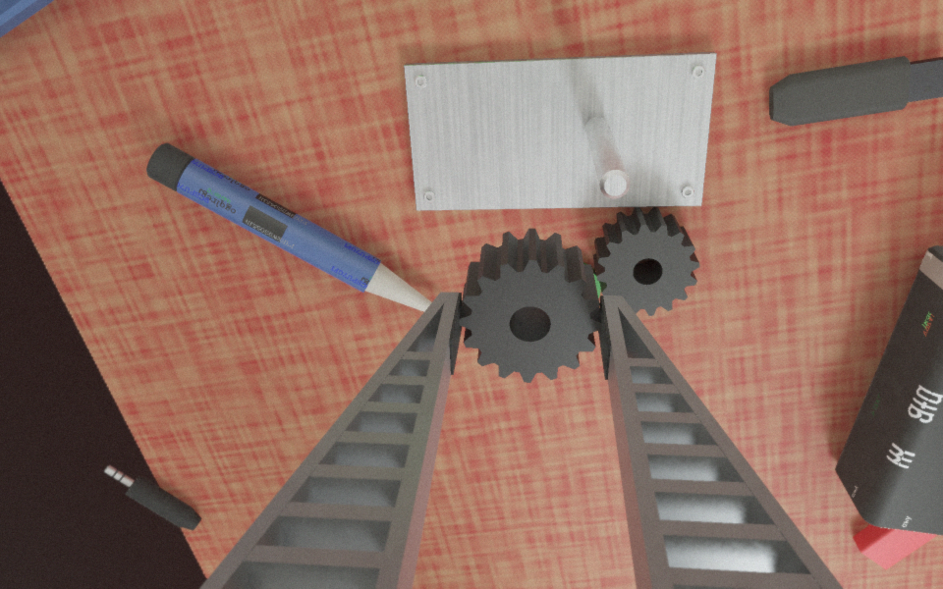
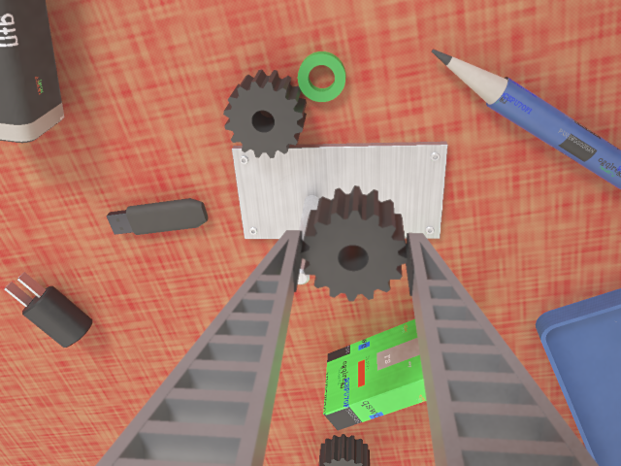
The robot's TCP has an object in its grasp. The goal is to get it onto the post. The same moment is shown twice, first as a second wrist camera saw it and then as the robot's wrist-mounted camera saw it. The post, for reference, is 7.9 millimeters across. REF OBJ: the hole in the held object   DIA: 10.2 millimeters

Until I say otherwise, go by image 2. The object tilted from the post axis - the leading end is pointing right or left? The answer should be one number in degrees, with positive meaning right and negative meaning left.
1.3

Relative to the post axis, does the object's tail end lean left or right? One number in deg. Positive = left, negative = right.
1.3

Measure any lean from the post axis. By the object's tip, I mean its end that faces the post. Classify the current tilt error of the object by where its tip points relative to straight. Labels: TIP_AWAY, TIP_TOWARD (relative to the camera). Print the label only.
TIP_AWAY

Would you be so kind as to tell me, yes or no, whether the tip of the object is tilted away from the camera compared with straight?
Yes

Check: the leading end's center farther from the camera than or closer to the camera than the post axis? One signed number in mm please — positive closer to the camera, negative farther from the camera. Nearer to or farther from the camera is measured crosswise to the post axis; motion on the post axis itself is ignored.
29.0
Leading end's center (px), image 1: [529, 288]
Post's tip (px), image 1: [615, 185]
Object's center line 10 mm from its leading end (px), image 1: [529, 306]
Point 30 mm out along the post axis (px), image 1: [628, 226]
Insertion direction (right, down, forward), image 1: [0.08, -0.44, 0.89]
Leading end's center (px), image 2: [354, 230]
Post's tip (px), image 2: [299, 278]
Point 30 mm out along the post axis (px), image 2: [291, 329]
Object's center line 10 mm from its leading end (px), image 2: [353, 244]
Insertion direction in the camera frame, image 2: [0.08, -0.53, 0.85]
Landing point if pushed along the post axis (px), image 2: [354, 221]
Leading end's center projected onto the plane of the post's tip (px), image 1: [529, 278]
